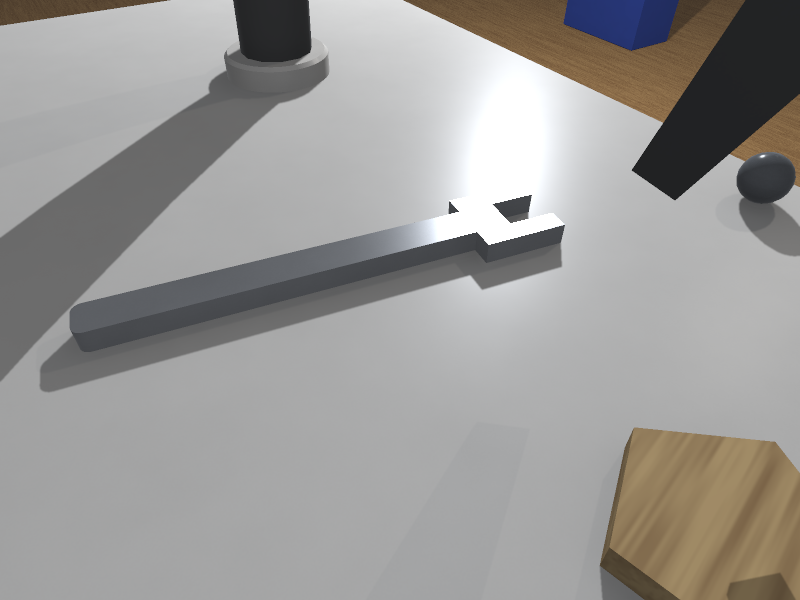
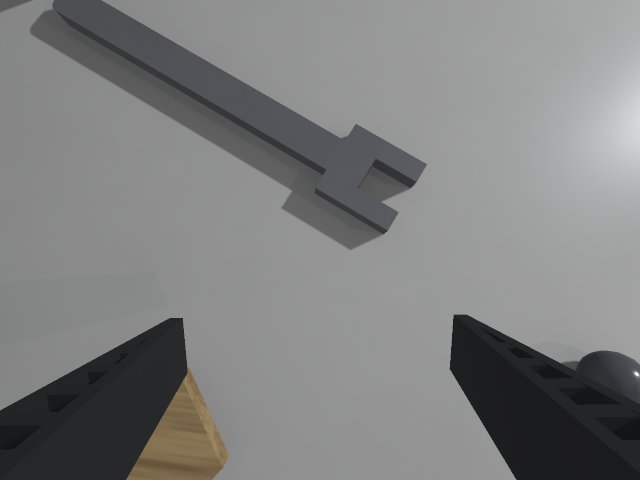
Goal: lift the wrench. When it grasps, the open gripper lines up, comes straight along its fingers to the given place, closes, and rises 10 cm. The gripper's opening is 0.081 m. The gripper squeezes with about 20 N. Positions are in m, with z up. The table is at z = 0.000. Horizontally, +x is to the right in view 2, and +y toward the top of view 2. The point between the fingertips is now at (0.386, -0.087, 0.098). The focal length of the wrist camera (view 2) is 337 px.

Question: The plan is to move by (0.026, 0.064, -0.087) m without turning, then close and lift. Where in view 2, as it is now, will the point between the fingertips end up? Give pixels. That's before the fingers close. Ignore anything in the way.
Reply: (362, 208)

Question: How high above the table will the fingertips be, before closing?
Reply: 0.011 m

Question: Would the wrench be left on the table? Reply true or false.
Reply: true

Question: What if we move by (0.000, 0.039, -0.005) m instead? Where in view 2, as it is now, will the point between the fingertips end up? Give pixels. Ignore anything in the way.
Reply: (318, 222)
